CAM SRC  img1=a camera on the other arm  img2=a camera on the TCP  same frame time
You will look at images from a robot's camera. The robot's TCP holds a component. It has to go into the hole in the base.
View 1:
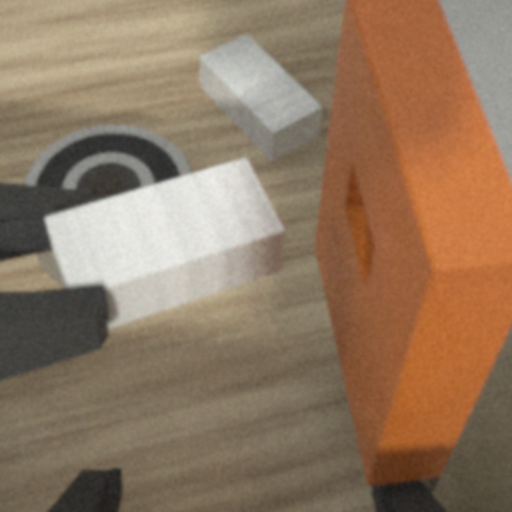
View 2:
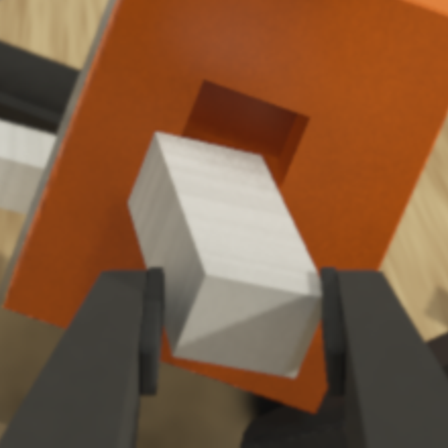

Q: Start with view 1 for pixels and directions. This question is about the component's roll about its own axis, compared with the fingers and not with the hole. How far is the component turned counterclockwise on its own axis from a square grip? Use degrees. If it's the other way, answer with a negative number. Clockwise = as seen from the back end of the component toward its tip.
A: -21
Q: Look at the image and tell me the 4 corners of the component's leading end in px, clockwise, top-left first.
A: [246, 157], [284, 230], [281, 271], [245, 199]
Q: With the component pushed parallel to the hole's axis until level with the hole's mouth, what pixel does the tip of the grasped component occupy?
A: [349, 205]
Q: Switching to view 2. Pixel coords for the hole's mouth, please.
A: [242, 134]
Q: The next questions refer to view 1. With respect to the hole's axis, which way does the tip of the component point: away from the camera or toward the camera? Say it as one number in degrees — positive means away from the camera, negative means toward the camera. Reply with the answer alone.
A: 8
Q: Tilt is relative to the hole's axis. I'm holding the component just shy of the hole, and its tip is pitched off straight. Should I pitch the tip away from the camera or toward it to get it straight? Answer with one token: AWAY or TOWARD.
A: TOWARD
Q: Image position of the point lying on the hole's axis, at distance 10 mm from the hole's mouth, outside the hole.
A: [285, 233]
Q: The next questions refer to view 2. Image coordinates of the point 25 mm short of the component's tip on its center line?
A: [243, 307]
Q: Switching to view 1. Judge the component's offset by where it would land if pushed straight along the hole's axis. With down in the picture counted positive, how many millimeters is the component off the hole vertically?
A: -2.9 mm
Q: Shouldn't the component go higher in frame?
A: No
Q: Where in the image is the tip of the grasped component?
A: [263, 214]
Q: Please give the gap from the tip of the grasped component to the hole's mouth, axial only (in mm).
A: 12.0 mm
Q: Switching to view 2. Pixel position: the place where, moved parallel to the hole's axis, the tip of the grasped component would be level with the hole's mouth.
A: [197, 136]
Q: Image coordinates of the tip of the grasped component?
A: [194, 179]
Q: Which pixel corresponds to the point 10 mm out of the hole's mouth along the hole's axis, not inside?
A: [242, 170]
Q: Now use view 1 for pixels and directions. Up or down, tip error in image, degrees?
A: Up 11°
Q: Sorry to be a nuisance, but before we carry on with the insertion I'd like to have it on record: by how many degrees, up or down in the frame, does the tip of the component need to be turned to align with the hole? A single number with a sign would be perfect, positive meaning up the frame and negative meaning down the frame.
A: -11°
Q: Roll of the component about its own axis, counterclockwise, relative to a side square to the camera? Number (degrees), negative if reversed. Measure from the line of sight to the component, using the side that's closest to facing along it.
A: 35
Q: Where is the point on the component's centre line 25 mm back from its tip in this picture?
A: [87, 269]
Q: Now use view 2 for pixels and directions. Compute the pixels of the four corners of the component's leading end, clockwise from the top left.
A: [155, 131], [261, 156], [232, 225], [127, 203]
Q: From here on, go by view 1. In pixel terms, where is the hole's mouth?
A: [358, 225]
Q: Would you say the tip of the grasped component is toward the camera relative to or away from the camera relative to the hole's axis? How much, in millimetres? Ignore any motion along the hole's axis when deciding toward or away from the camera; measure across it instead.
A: away, 4.8 mm
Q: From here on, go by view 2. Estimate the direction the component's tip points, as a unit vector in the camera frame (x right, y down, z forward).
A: [-0.23, -0.30, 0.93]
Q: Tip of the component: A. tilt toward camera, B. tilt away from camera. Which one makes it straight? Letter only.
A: B
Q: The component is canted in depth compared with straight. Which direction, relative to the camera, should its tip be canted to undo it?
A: Away from the camera
